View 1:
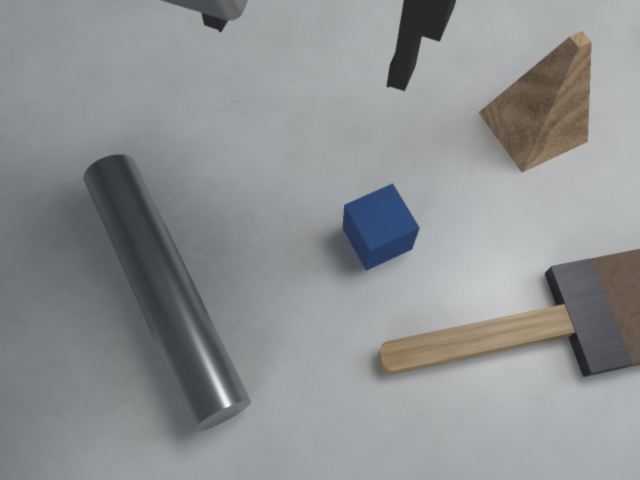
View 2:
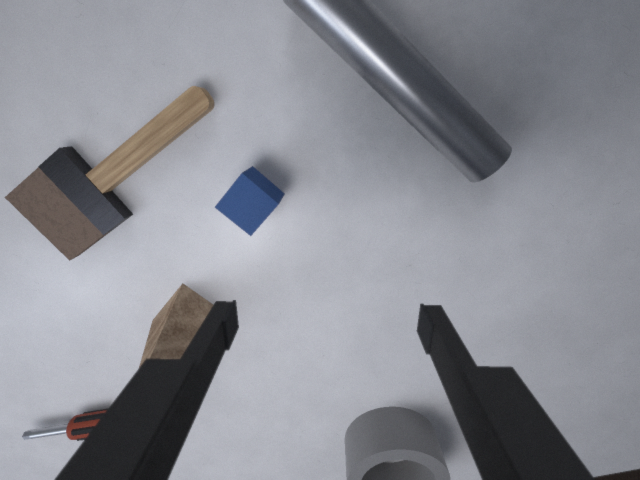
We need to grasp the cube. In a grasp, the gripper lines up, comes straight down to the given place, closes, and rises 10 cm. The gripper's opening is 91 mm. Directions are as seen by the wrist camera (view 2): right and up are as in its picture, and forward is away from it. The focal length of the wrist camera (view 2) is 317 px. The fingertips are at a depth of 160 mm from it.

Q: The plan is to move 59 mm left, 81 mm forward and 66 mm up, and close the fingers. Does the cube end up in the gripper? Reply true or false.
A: true
